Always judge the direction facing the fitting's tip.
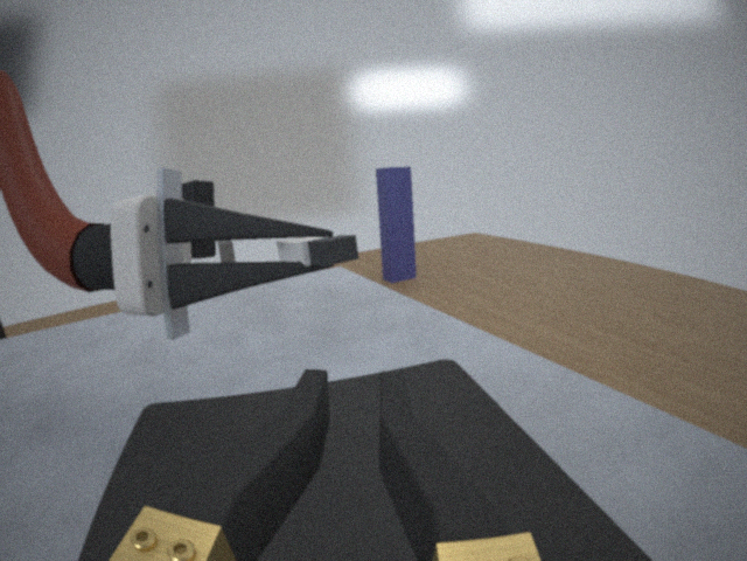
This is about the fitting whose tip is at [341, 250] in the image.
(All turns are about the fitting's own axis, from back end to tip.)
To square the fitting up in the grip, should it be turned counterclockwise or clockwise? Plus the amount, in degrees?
clockwise, 7.3 degrees
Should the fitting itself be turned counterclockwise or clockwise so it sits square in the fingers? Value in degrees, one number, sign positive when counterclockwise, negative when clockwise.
-7.3
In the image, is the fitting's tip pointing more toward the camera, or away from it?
toward
